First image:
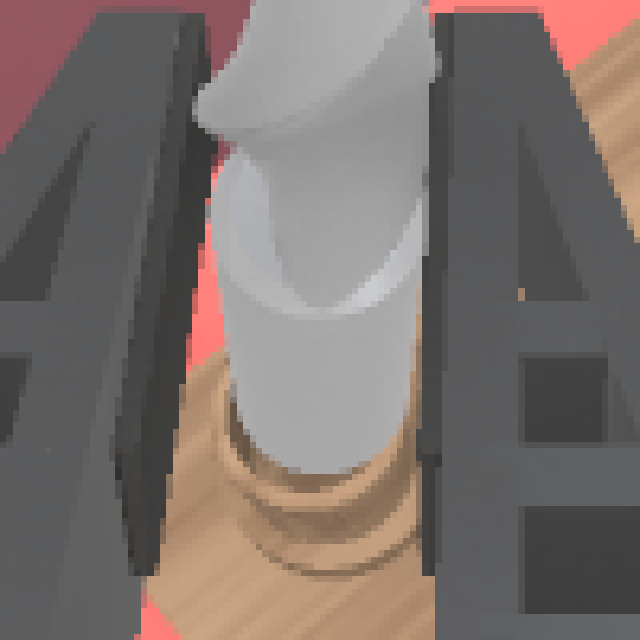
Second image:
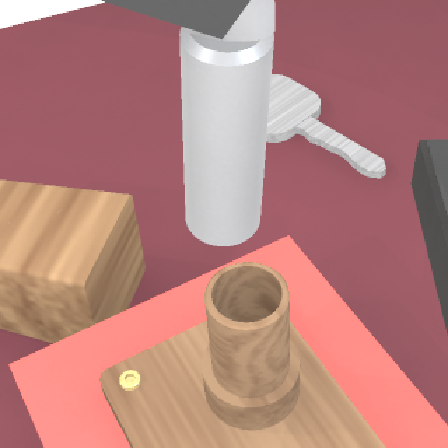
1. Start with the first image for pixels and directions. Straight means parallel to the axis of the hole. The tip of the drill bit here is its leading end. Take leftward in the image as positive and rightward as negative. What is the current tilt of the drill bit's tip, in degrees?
4°

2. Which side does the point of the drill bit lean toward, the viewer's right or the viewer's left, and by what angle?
The viewer's left, 4°

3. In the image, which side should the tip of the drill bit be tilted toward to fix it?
Right

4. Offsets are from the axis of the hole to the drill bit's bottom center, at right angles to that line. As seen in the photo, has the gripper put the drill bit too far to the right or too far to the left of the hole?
It has put it too far to the right.

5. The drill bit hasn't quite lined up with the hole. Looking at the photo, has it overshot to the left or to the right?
It has overshot to the right.

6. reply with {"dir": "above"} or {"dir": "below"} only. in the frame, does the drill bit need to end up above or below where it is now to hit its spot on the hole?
{"dir": "above"}

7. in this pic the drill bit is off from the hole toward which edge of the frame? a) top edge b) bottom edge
b

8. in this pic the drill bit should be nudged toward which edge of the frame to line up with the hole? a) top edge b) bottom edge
a

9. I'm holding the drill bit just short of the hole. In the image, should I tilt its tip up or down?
Up

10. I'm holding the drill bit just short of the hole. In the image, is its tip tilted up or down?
Down
